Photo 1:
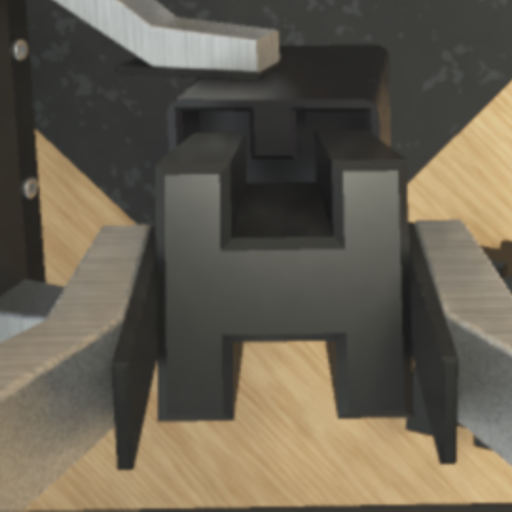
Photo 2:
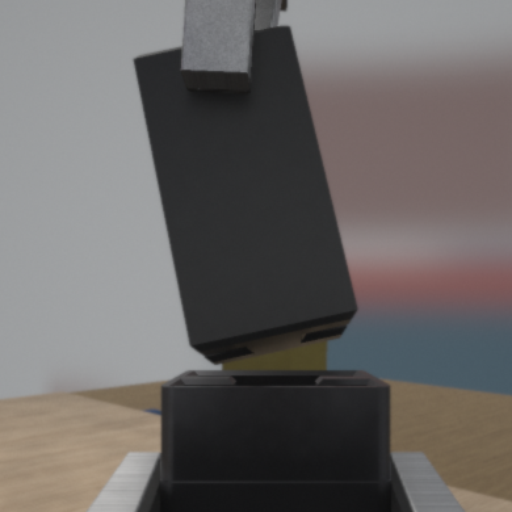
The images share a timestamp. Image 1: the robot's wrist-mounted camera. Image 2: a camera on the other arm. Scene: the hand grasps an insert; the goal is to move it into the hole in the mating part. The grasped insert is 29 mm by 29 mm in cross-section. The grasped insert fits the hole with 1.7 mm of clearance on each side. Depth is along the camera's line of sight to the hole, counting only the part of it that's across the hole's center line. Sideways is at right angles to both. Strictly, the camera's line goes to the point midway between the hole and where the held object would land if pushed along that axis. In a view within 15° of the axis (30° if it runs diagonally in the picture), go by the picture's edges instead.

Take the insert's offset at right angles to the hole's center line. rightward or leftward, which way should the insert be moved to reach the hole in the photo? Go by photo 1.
leftward
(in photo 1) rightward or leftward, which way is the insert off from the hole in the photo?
rightward
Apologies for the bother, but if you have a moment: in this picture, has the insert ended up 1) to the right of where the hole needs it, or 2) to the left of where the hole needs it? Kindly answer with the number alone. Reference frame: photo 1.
1
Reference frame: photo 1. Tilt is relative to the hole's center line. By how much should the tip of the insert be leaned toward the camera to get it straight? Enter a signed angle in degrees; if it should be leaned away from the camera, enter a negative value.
15°
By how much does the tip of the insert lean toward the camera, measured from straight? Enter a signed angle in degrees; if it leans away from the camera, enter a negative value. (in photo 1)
-15°
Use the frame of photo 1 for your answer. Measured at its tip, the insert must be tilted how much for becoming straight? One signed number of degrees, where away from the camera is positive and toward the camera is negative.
-15°
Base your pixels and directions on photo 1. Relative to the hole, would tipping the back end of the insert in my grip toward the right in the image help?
No
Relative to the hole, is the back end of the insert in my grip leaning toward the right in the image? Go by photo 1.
Yes
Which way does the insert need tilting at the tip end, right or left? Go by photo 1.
Right
